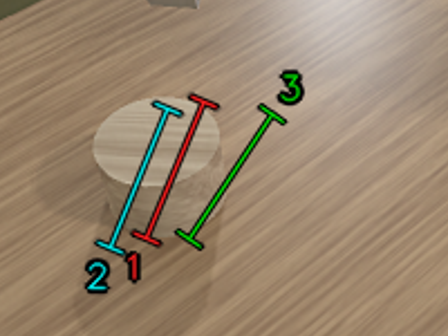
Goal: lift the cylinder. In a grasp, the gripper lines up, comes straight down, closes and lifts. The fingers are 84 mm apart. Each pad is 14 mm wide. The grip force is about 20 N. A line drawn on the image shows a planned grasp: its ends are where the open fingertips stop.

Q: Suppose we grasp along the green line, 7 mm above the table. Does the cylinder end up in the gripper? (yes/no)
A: no
